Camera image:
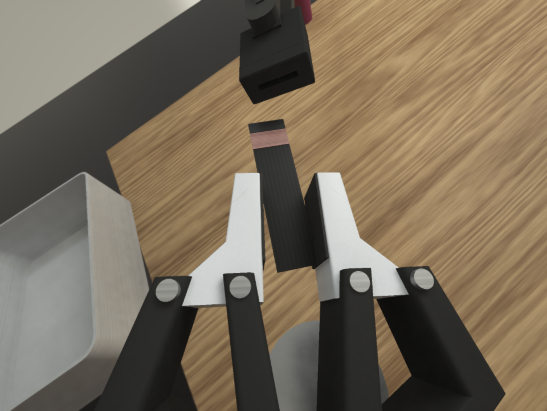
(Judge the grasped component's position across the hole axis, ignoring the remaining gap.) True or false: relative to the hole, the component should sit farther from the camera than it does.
False
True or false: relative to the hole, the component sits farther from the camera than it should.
True
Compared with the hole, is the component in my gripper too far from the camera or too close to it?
It's too far from the camera.
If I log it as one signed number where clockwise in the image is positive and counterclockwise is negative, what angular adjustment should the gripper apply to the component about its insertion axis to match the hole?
-22.9°
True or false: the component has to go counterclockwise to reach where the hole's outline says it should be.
True.
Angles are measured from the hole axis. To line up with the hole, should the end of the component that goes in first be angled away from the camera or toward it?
away
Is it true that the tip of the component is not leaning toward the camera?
No
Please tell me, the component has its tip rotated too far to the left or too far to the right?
Too far to the left.
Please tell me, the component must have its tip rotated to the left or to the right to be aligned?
To the right.
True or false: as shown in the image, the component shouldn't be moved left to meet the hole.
True
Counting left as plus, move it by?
-4.6 mm
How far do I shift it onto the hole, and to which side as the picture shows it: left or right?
4.6 mm to the right
